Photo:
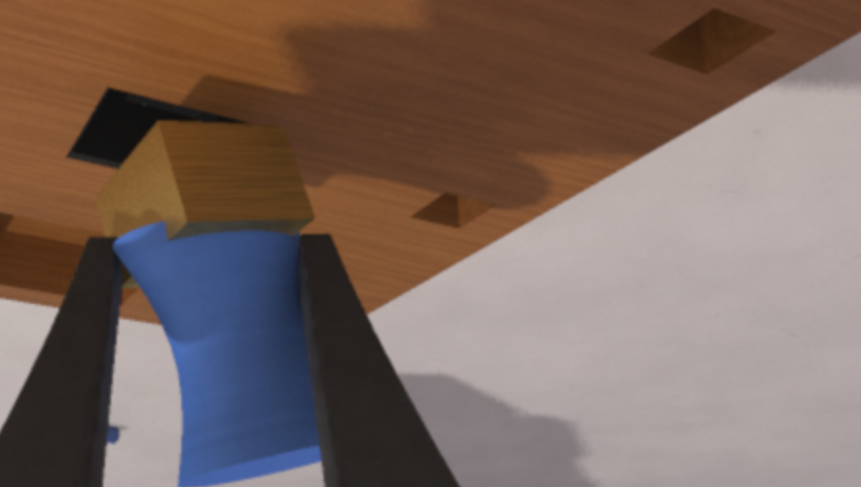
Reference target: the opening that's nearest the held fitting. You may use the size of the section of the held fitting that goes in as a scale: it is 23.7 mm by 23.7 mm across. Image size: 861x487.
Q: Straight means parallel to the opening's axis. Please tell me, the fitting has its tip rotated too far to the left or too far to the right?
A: Too far to the left.

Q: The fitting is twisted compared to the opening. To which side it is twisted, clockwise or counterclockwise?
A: Clockwise

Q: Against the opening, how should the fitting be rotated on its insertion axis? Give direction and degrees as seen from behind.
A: Anticlockwise 7°

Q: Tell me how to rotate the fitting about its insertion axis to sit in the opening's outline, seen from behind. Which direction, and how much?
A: Counterclockwise, 7 degrees

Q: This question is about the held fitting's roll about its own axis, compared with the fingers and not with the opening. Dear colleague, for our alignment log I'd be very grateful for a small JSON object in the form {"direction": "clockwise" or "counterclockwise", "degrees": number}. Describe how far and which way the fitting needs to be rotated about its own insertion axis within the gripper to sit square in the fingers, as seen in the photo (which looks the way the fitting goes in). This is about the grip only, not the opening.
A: {"direction": "counterclockwise", "degrees": 30}

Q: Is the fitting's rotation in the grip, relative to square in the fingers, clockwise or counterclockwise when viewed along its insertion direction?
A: Clockwise

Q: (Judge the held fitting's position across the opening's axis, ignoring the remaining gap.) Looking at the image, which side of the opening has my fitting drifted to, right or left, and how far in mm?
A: Right, 5.3 mm

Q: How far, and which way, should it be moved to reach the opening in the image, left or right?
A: 5.3 mm left

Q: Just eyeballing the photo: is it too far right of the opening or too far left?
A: It's too far right.

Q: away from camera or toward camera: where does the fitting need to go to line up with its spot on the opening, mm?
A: away from camera, 8.1 mm

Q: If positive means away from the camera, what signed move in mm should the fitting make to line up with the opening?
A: +8.1 mm
